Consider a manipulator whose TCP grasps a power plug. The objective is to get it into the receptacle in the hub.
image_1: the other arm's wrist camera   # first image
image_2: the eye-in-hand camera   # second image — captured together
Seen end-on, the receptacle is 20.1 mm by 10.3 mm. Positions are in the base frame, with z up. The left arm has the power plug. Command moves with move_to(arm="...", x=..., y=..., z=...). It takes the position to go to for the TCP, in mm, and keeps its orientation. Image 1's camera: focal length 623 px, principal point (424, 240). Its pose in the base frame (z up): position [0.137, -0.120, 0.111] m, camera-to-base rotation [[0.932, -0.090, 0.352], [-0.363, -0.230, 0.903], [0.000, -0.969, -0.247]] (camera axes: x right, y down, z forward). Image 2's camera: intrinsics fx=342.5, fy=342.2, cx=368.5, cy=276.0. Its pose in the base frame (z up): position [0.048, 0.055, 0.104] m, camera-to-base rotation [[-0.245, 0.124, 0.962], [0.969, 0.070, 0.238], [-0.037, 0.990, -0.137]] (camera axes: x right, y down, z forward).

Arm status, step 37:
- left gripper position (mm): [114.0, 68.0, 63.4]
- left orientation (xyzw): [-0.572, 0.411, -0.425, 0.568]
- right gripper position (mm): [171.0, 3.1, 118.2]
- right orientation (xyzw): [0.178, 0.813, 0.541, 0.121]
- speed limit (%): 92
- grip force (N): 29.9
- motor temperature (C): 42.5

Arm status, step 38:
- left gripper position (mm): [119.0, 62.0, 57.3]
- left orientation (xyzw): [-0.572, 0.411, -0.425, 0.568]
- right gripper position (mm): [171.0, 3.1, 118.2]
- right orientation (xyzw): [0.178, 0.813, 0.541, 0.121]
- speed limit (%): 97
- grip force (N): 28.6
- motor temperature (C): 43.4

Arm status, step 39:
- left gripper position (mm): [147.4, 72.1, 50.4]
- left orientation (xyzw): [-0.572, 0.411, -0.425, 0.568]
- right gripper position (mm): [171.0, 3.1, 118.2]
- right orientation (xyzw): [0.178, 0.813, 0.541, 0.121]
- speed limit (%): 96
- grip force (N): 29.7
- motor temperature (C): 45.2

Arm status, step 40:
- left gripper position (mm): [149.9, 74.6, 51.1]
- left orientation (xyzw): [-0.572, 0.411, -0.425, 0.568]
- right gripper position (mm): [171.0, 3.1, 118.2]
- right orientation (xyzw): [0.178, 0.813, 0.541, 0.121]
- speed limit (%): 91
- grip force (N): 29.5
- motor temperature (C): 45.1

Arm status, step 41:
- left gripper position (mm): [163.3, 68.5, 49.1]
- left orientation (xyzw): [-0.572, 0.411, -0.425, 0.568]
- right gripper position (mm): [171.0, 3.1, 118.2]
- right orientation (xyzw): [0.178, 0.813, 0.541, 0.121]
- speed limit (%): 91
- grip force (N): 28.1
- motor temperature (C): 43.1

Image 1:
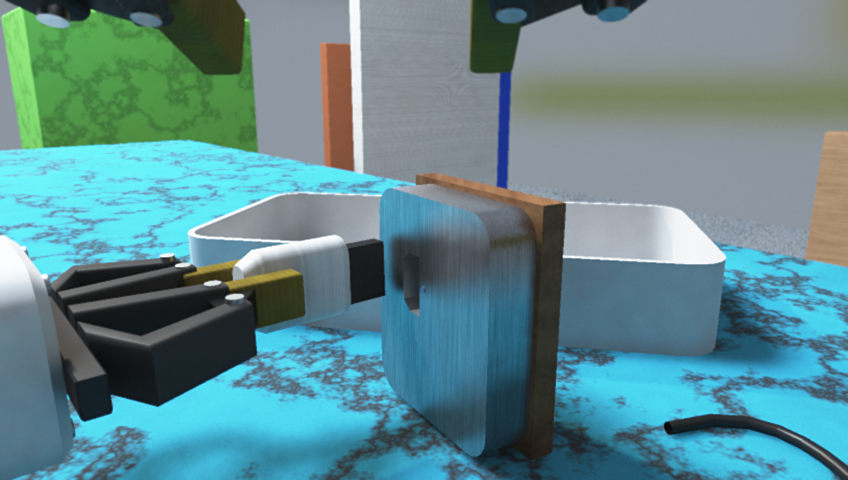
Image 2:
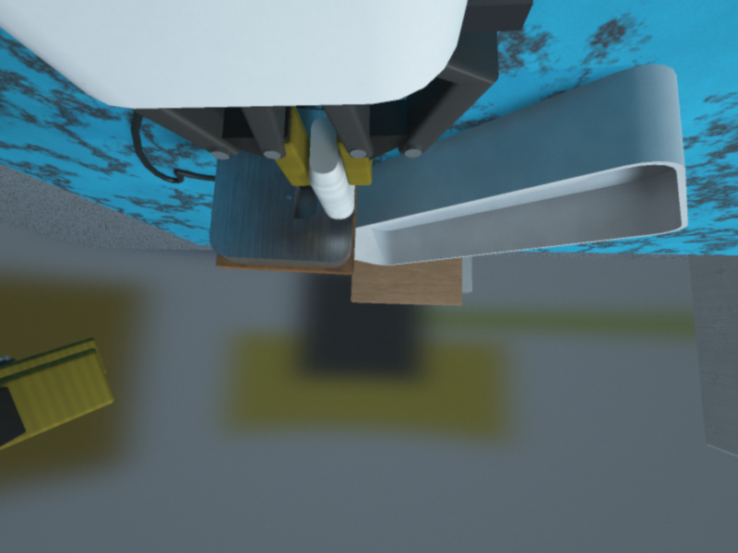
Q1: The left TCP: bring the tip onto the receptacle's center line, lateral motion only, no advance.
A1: move_to(arm="left", x=166.4, y=50.8, z=47.3)

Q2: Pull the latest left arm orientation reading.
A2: [-0.572, 0.411, -0.425, 0.568]
